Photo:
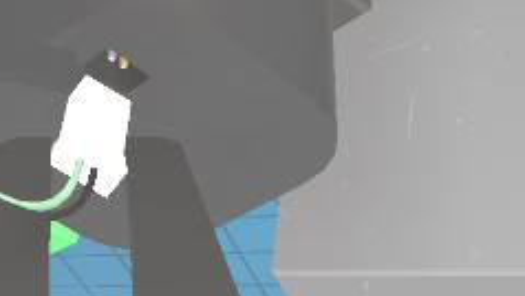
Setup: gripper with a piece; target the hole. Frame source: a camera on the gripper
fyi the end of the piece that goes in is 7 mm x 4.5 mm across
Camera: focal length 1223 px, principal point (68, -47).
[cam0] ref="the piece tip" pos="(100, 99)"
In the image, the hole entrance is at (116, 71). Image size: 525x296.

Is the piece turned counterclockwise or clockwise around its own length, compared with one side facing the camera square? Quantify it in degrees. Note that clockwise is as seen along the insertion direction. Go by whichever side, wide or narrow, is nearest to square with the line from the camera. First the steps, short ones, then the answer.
Across its tip, its midline runs from (77, 85) to (122, 113)
Square to the camera, that would run from (73, 94) to (126, 105)
So it's rolled about 23° clockwise
=> 23° clockwise
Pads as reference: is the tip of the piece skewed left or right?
right
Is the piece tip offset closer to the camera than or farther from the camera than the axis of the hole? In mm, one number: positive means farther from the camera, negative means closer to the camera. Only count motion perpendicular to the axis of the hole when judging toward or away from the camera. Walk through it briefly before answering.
Tip at (100, 99), hole at (116, 71)
Gap along the axis ≈ 3.3 mm
Pushed straight in, it lands at (102, 79)
Its miss has a component of 10.1 px farther from the camera
Scale that way ≈ 5.05 px/mm
Offset = 10.1 / 5.05 = 2.0 mm
=> 2.0
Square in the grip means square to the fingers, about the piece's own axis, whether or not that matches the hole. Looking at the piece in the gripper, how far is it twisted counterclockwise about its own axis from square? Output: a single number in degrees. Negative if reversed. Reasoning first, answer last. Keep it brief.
Across its tip, its midline runs from (77, 85) to (122, 113)
Square in the fingers, that would run from (73, 98) to (127, 101)
So it's rolled about 32° clockwise
=> -32
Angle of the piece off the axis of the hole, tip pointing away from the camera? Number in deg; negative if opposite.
18
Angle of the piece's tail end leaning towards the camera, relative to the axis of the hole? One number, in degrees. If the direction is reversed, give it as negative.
18
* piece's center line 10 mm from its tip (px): (91, 143)
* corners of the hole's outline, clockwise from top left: (81, 65), (107, 47), (151, 77), (124, 94)
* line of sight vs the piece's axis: 32°
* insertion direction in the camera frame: [0.12, -0.68, 0.72]
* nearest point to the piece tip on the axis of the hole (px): (114, 91)
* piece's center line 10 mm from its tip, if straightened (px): (91, 162)
